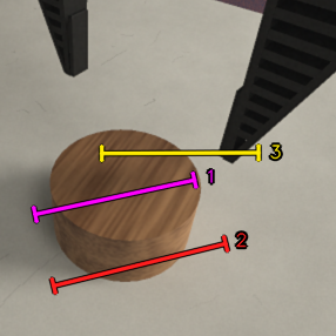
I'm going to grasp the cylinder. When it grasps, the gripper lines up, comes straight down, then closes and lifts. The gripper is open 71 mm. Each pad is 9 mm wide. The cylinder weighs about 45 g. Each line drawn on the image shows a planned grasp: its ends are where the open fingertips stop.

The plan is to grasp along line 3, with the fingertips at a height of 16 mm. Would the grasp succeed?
No
